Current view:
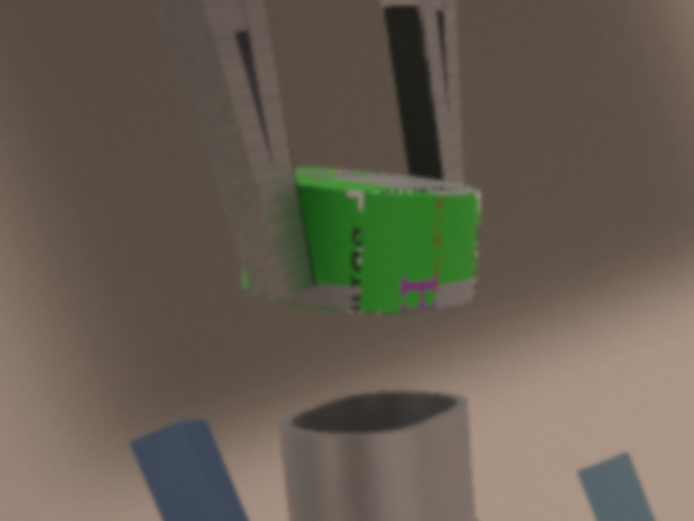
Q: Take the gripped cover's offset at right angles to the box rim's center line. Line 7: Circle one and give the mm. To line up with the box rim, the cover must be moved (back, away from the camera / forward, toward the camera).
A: Forward, toward the camera, 12.6 mm
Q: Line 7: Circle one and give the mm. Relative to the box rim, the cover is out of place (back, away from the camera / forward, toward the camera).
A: Back, away from the camera, 12.6 mm
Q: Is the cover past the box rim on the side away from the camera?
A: Yes
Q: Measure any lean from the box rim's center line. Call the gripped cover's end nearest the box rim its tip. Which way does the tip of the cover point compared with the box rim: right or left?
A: Left
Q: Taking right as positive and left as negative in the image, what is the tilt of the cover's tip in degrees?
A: -7°
